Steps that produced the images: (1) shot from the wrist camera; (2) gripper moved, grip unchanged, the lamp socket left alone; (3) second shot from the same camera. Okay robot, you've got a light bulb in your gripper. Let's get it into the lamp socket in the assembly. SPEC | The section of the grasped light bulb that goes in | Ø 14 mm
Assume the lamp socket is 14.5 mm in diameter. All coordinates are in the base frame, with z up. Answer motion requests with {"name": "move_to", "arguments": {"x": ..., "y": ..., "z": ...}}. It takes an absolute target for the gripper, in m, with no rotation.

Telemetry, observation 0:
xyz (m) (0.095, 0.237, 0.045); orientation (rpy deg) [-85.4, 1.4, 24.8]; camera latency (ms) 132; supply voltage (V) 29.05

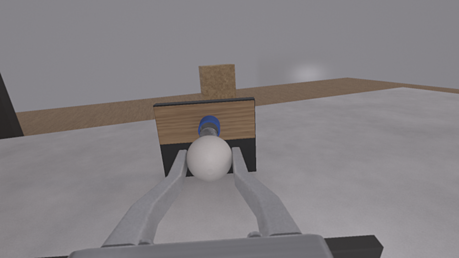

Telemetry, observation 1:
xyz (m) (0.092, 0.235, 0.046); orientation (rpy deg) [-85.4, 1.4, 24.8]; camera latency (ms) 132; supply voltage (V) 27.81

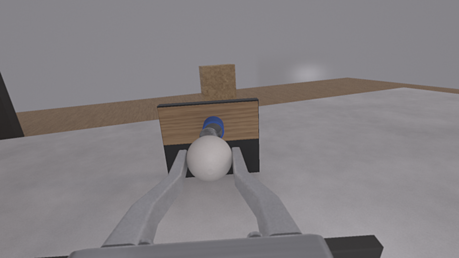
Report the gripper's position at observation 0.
(0.095, 0.237, 0.045)

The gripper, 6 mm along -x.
{"name": "move_to", "arguments": {"x": 0.086, "y": 0.235, "z": 0.046}}
